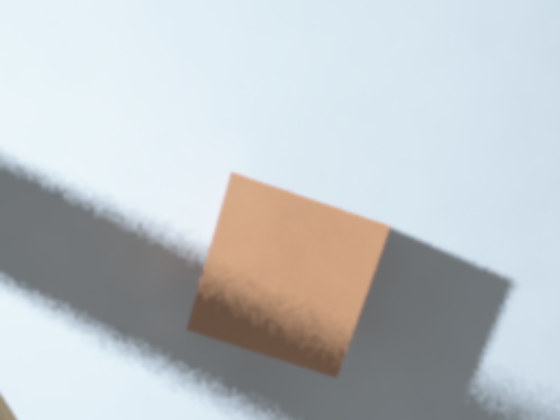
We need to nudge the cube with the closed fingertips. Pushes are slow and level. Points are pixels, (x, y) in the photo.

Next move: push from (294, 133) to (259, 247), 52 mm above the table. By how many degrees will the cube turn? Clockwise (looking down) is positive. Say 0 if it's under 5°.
-25
